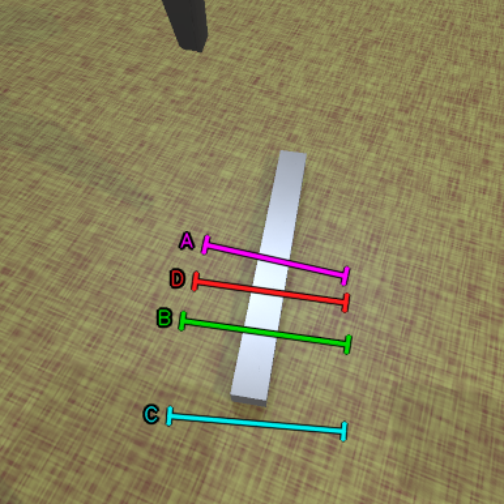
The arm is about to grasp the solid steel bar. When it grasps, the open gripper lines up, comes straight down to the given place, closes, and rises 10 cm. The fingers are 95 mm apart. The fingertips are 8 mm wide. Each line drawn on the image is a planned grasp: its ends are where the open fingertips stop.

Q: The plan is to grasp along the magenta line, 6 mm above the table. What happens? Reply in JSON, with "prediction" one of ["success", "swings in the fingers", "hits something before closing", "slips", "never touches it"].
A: {"prediction": "success"}
